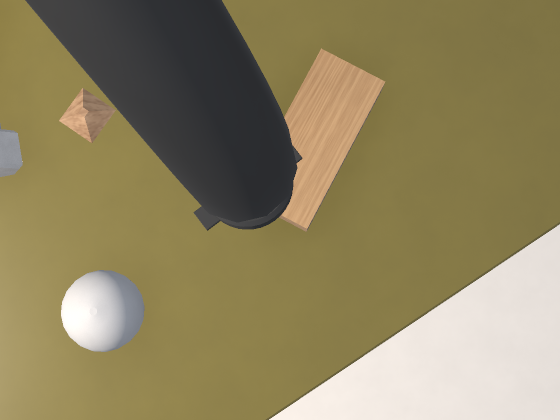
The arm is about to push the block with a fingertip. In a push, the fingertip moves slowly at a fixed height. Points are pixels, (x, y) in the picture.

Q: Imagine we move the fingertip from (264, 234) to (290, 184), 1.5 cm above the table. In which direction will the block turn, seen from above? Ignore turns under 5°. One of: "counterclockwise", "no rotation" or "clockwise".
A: no rotation
